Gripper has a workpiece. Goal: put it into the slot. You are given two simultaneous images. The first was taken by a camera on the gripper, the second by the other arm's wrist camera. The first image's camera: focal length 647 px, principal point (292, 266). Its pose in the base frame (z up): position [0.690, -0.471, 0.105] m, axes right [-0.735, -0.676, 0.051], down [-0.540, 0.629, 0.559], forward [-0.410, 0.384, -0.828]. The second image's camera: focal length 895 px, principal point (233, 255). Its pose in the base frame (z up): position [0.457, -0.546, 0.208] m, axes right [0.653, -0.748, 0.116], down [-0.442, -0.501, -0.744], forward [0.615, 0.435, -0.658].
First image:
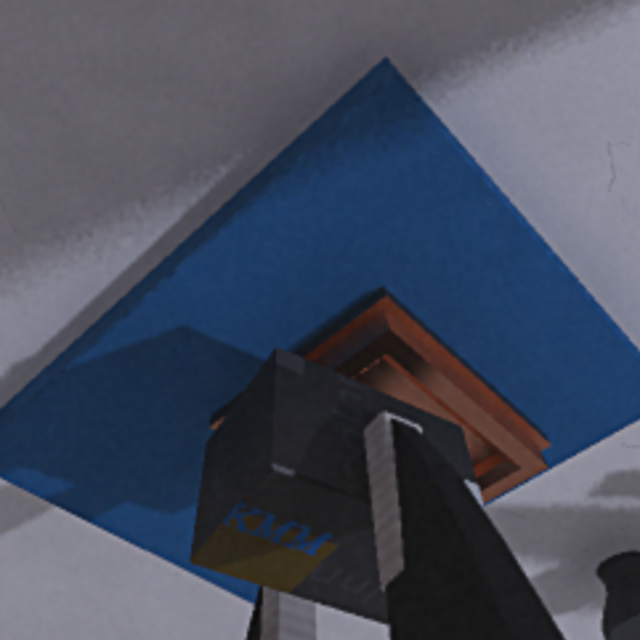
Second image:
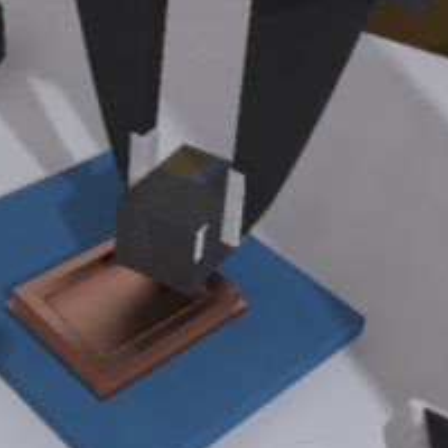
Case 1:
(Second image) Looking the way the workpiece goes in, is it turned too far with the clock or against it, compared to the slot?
Against it
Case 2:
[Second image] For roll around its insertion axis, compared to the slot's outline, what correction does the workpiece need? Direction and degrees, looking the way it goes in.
Clockwise 16.9°
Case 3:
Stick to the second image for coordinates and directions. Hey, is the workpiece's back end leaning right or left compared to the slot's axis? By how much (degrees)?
Left, 0.3 deg
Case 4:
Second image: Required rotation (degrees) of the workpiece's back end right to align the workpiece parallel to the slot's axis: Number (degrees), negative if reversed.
+0.3
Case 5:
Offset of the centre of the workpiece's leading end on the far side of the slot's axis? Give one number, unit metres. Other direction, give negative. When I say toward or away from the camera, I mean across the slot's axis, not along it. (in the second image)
+0.0135
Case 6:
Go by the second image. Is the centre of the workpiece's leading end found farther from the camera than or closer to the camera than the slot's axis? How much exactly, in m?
Farther, 0.0135 m
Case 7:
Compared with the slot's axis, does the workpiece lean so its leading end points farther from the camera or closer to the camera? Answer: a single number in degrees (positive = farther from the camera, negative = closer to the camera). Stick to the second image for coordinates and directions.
-3.2
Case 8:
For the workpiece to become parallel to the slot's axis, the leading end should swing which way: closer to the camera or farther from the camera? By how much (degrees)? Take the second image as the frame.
Farther, 3.2 deg
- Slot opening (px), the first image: (391, 458)
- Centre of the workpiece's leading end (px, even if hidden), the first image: (332, 432)
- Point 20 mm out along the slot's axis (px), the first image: (410, 548)
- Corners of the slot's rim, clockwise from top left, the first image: (266, 448), (384, 365), (509, 468), (396, 533)
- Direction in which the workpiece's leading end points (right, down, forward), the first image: [0.01, -0.56, 0.83]
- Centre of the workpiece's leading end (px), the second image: (184, 248)
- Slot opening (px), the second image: (128, 289)
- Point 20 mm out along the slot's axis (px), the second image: (131, 240)
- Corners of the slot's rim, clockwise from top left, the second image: (41, 291), (148, 236), (212, 287), (106, 351)
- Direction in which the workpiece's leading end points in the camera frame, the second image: [-0.11, 0.78, 0.62]
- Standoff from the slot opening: 0.0067 m
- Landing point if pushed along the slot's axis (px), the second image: (182, 264)
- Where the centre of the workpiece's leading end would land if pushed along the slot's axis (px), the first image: (329, 405)
